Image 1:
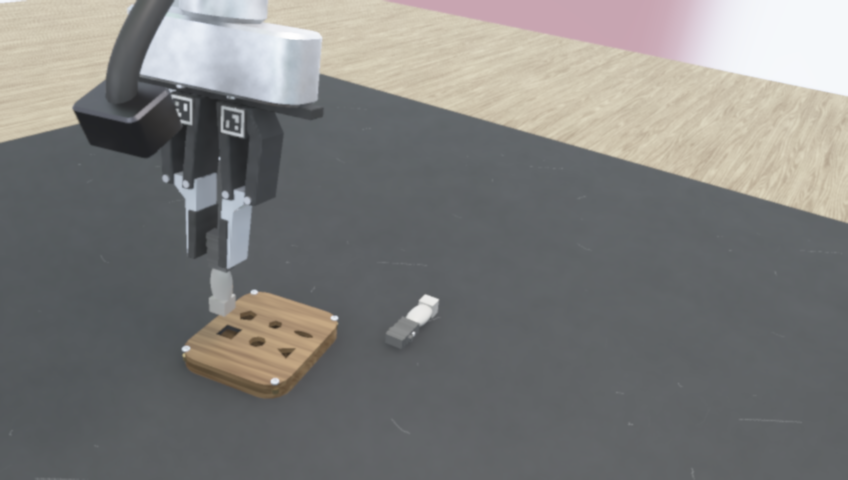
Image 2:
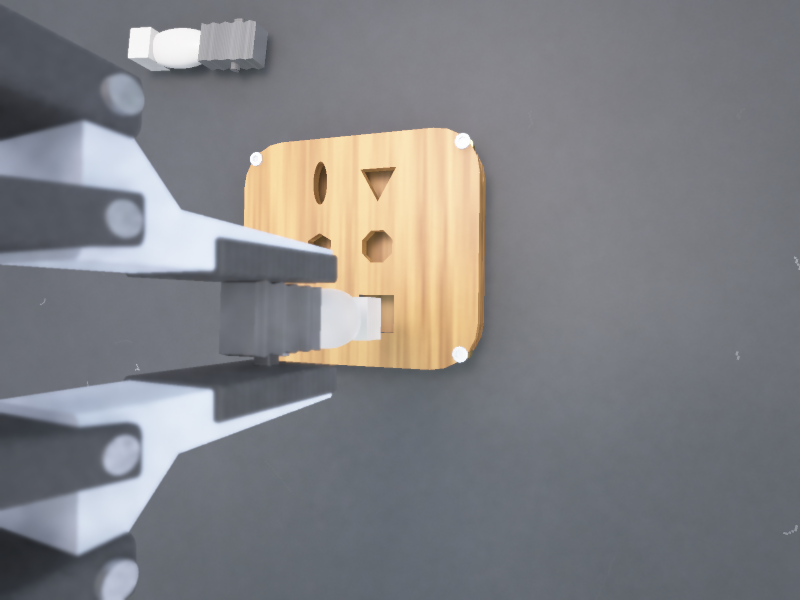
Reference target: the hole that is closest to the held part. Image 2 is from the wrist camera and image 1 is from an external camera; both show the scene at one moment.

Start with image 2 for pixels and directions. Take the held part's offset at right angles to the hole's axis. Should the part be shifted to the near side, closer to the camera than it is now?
No
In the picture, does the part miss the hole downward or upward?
It misses downward in the picture.
